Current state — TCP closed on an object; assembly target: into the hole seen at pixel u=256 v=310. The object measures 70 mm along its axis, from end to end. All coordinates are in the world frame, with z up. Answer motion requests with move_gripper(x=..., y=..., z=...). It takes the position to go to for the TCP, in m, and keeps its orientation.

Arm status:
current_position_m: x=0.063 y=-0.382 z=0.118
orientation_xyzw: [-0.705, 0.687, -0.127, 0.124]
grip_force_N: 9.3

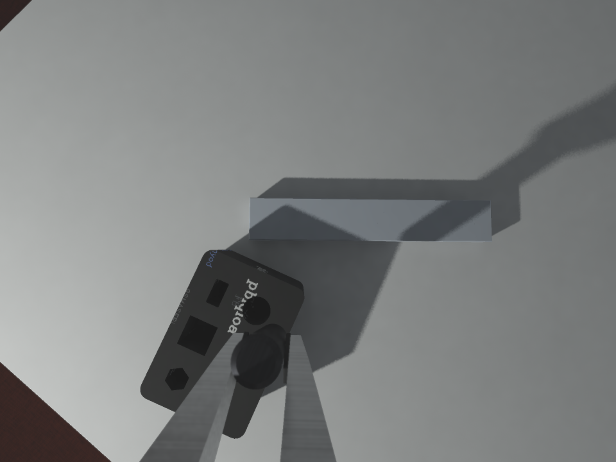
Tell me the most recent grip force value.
9.3 N
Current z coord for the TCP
0.118
